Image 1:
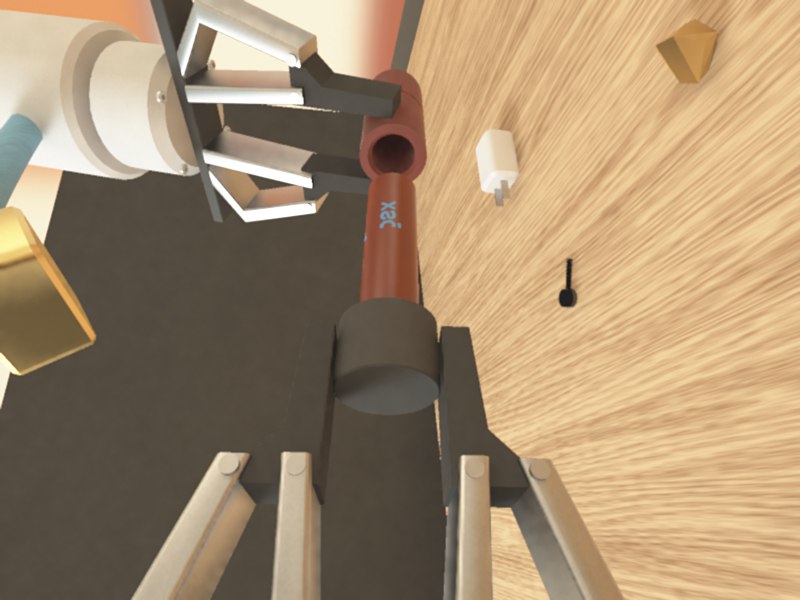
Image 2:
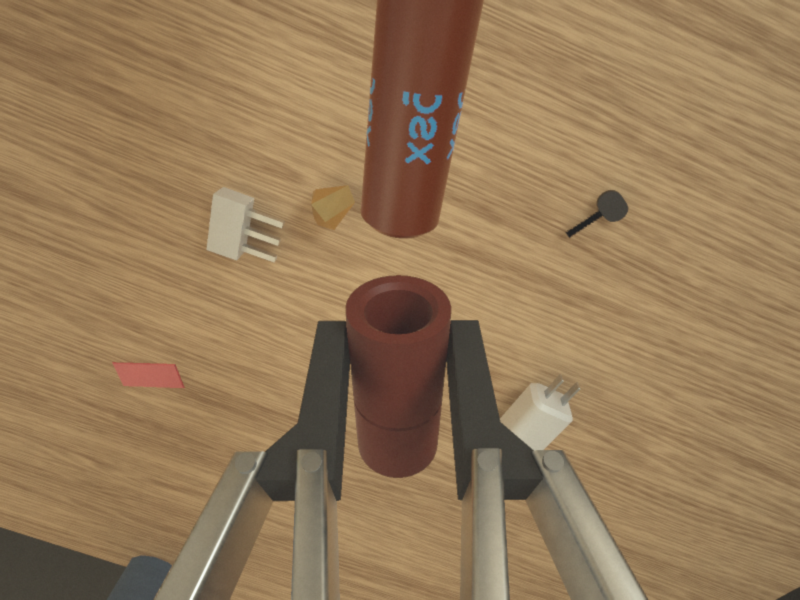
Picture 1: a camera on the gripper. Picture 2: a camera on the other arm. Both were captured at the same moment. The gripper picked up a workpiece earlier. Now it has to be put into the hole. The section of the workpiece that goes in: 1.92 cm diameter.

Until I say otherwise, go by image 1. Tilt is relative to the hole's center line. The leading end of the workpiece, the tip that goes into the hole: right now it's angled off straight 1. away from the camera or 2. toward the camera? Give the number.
2

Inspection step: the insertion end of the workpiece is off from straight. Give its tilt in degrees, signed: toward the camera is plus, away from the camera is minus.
6.8°
